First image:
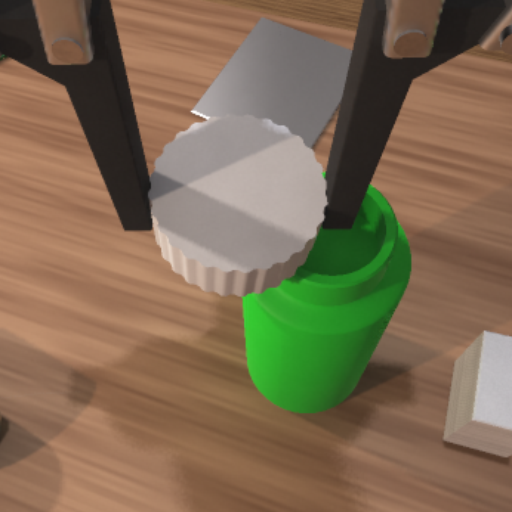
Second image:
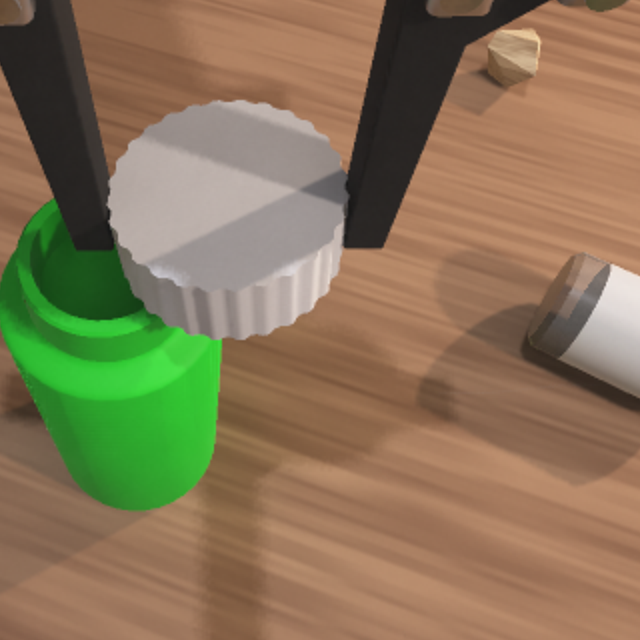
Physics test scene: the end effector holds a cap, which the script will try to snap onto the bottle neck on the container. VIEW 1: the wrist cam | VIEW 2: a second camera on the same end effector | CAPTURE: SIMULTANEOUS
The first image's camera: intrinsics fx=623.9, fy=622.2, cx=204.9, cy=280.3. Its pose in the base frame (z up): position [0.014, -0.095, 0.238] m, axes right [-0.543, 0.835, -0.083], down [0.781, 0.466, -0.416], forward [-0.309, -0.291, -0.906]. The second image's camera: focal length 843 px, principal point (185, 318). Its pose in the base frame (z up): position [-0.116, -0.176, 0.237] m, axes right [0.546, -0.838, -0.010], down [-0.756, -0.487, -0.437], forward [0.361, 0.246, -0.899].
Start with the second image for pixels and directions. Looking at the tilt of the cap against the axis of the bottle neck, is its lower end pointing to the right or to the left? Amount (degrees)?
5° right
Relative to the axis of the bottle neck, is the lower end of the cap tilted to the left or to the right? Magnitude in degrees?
5° right
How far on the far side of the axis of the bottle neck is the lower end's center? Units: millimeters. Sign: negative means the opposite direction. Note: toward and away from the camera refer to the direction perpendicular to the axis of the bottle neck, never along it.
-1.8
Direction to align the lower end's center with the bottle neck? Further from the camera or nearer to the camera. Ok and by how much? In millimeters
1.8 mm further
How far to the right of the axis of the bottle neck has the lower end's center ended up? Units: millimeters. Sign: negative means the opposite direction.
22.9
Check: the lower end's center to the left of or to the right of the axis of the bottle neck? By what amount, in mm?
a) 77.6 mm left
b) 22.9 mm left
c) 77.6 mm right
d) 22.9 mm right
d
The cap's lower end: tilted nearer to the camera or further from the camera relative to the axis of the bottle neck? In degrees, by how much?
4° nearer
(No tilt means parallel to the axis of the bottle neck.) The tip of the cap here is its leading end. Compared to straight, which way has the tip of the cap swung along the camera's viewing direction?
Toward the camera
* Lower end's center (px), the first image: (234, 220)
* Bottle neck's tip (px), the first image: (329, 226)
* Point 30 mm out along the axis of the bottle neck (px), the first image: (344, 152)
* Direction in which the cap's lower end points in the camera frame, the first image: [0.00, 0.35, 0.94]
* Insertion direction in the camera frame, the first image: [0.08, 0.42, 0.91]
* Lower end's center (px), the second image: (230, 243)
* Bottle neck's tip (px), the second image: (103, 254)
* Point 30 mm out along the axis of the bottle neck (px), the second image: (83, 153)
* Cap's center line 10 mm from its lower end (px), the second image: (227, 208)
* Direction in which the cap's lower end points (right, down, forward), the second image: [0.09, 0.50, 0.86]
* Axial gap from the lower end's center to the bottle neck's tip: 4.2 mm
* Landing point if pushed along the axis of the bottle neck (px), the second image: (229, 255)
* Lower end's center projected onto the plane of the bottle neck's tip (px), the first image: (235, 228)
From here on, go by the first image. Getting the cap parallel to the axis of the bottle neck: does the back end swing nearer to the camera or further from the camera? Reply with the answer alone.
Further
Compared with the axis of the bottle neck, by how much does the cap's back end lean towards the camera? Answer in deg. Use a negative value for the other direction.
4
